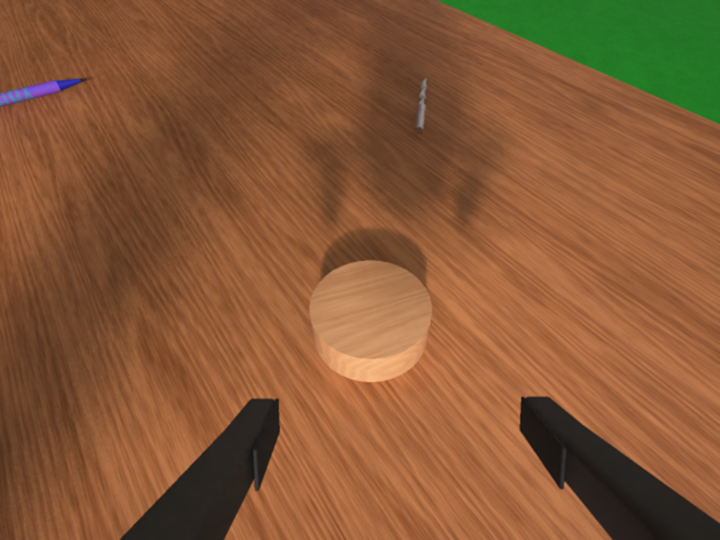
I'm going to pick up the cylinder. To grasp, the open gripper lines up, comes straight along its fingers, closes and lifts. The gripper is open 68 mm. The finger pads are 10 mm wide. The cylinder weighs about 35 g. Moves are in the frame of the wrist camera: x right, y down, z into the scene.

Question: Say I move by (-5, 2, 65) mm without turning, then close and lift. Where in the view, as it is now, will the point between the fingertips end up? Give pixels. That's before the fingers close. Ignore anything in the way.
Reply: (374, 370)

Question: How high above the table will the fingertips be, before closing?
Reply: 25 mm

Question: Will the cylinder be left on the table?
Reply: Yes
